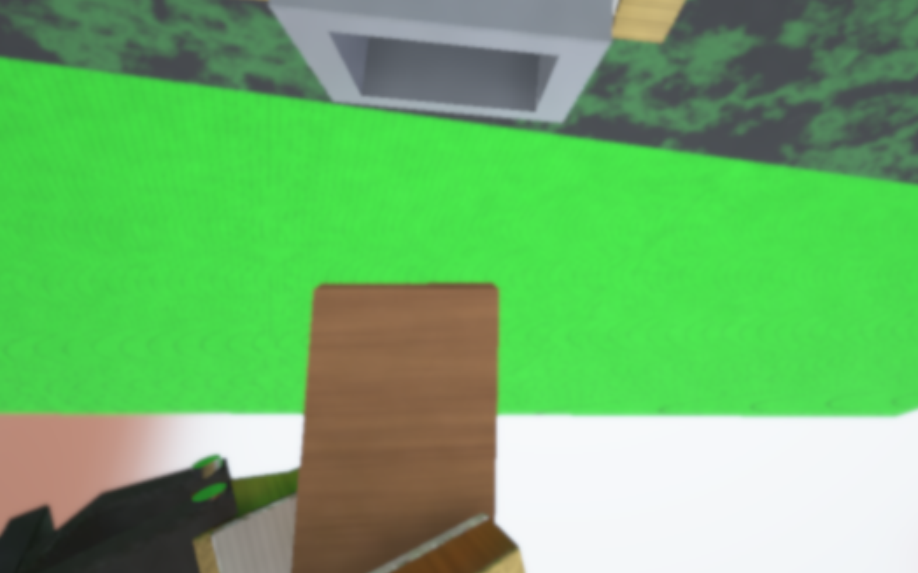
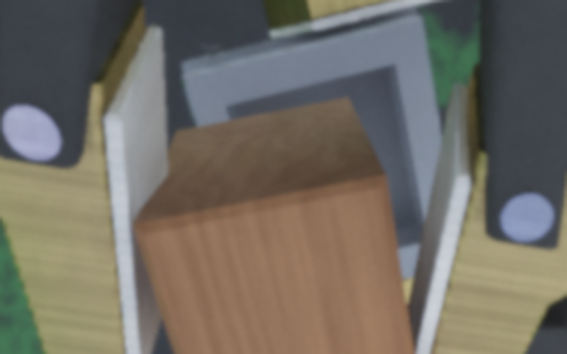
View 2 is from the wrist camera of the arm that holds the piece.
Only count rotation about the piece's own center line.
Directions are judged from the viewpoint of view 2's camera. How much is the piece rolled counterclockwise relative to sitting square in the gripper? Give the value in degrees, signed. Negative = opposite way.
19

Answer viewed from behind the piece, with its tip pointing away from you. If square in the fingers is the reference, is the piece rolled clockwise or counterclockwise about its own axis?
counterclockwise

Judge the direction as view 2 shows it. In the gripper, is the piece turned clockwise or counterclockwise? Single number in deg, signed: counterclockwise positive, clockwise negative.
19

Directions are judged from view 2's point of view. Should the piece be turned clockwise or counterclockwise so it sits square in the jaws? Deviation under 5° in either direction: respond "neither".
clockwise
